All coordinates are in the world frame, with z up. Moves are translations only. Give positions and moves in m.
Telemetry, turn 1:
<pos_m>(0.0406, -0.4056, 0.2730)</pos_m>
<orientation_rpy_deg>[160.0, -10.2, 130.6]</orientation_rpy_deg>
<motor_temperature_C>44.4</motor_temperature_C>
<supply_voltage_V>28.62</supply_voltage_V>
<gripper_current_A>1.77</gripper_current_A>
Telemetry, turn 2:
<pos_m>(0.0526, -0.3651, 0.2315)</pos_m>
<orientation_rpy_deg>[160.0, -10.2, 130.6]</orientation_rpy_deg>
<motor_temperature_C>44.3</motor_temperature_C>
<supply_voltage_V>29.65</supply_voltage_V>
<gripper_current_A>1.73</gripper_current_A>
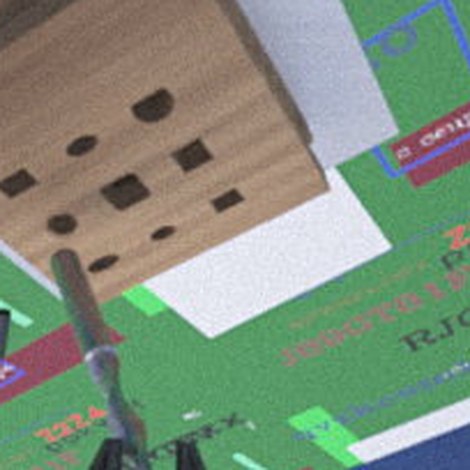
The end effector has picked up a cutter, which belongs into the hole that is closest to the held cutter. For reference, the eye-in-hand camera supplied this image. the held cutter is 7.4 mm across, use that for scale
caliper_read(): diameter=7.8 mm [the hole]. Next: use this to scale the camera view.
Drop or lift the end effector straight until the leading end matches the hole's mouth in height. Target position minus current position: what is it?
(0.0000, 0.0000, -0.0125)
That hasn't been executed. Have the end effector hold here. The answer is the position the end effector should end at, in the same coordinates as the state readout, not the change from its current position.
(0.0526, -0.3651, 0.2315)
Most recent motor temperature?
44.3 C
